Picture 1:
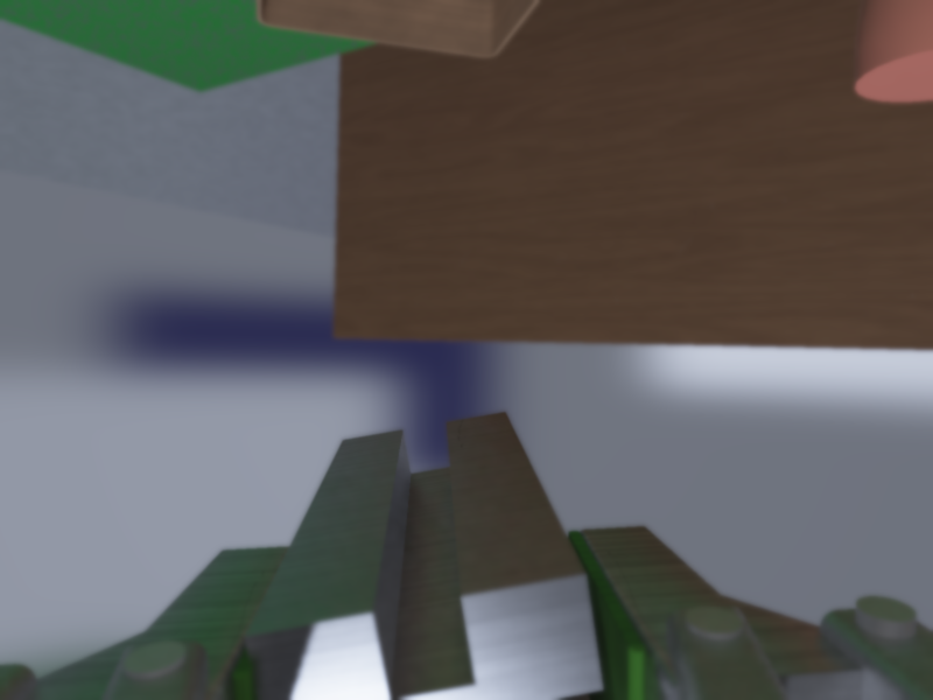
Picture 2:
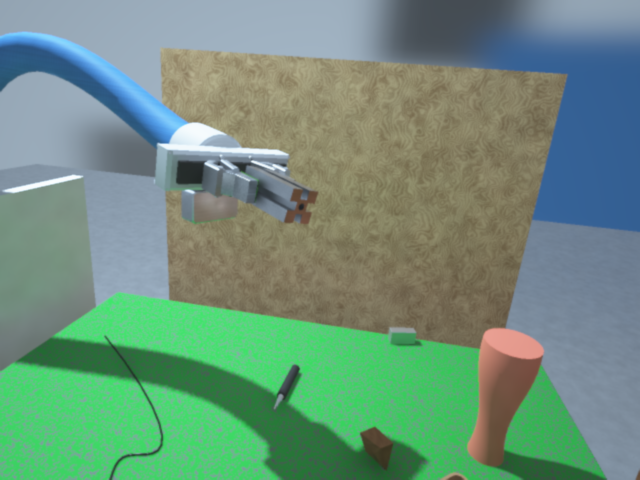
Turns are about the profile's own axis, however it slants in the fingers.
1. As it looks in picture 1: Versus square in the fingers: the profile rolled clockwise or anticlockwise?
Anticlockwise

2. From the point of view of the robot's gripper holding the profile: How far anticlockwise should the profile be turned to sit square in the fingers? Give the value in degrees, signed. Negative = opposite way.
-7

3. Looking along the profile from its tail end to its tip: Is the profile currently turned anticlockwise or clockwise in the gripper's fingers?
Anticlockwise

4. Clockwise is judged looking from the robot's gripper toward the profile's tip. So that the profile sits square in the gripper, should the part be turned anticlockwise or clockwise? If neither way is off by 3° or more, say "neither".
Clockwise

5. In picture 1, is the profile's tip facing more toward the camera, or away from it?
Away
